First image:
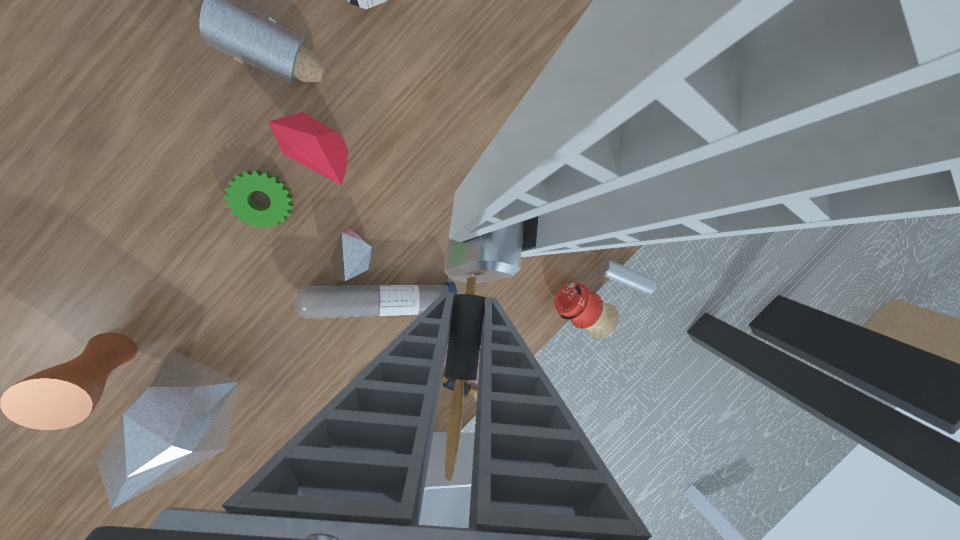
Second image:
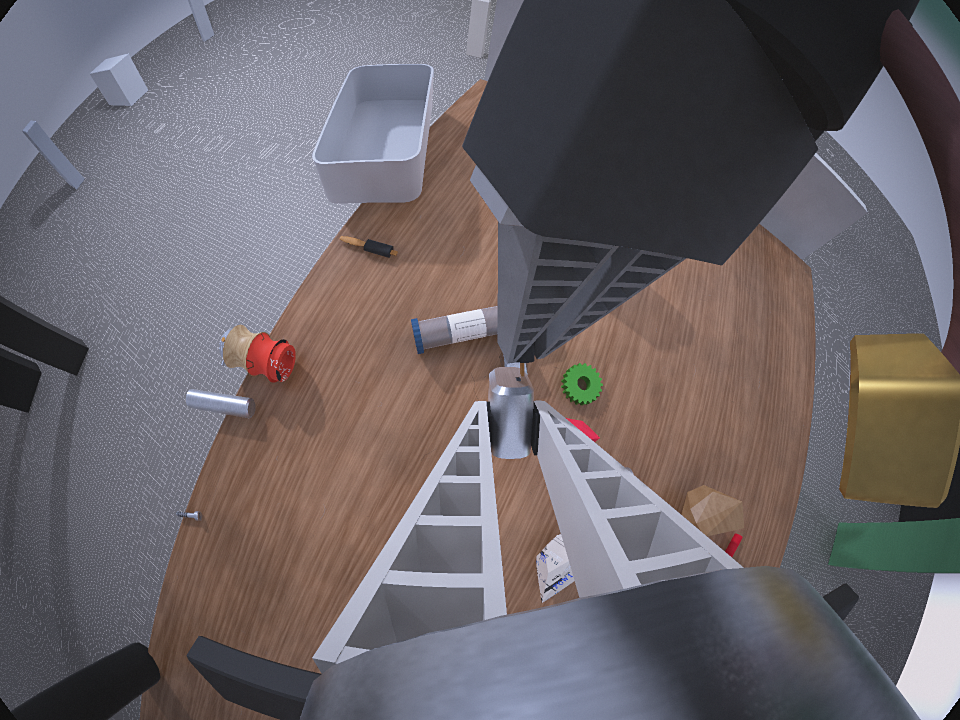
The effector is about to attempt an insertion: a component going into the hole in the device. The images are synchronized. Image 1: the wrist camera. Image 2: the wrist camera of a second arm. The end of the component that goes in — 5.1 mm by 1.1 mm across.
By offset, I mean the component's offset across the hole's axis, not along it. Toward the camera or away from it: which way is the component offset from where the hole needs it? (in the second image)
Away

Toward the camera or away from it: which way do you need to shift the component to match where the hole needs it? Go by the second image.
Toward

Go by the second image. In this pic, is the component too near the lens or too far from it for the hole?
Too far

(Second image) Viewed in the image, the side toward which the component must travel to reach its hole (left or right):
Left
